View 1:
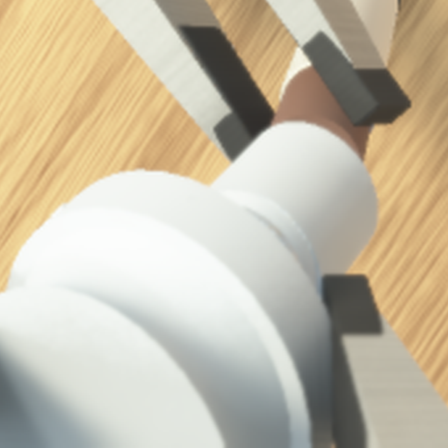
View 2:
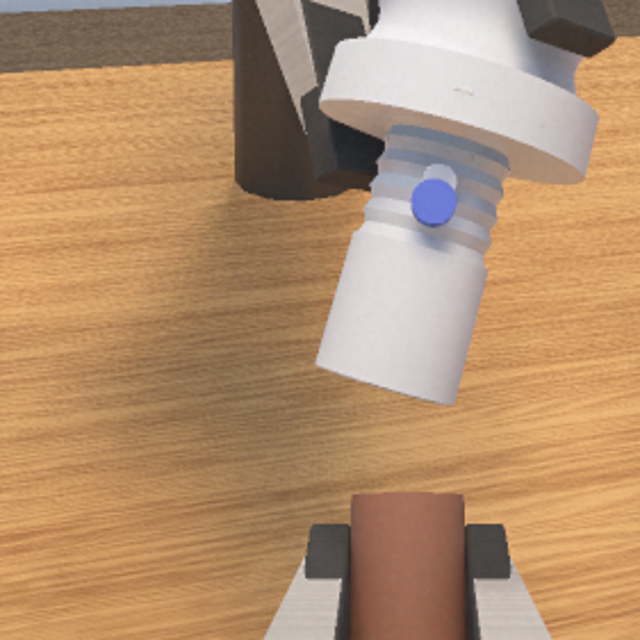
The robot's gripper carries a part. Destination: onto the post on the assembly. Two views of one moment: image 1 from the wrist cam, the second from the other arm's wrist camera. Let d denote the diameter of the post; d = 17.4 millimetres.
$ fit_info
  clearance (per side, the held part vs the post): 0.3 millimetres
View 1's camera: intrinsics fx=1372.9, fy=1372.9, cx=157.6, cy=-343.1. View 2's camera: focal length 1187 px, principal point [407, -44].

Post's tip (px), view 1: [311, 163]
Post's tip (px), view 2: [407, 495]
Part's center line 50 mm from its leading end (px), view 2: [464, 88]
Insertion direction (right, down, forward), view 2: [0.00, 0.89, -0.45]
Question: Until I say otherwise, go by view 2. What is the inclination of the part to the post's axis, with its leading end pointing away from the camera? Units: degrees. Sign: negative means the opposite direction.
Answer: 10
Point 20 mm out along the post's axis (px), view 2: [407, 359]
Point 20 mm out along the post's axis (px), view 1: [295, 219]
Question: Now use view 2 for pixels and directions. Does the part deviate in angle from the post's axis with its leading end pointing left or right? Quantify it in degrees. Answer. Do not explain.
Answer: Left, 16 degrees
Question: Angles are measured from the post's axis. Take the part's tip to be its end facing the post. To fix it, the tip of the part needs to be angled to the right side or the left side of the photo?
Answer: It needs to be angled to the right side.
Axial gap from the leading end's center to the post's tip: 16 mm
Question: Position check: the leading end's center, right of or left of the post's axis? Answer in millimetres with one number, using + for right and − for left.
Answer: -4
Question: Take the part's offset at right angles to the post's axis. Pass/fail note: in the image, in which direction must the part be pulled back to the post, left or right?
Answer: Right
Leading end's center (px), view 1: [312, 190]
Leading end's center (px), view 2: [384, 385]
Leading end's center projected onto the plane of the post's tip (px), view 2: [383, 494]
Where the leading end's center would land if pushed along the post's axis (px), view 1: [323, 147]
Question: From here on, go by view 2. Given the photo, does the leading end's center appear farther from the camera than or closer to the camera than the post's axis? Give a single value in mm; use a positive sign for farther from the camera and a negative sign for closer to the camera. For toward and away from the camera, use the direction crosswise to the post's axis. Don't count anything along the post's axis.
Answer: -1
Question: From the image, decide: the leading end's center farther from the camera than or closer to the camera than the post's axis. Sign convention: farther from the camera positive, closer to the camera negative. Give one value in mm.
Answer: -1
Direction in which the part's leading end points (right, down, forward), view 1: [0.52, -0.16, 0.84]
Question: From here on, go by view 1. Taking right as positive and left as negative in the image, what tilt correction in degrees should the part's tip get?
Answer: -16°
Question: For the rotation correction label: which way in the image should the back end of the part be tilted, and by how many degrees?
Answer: Right, 16°
